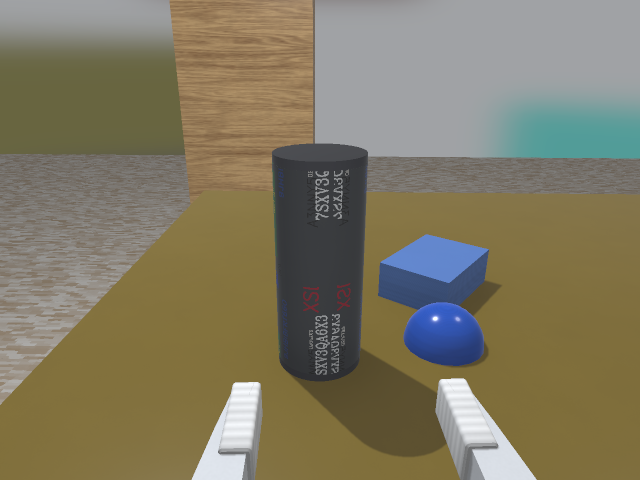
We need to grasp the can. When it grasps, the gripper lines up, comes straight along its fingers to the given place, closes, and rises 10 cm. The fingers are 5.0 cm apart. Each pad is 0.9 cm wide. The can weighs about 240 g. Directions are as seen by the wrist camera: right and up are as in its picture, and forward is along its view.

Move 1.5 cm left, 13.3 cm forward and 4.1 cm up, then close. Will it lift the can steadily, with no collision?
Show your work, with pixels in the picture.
Open fingertips: [265, 246] and [352, 245]
Their height above the table: 8.2 cm
Way in: a finger hits the can at [353, 259].
Answer: No
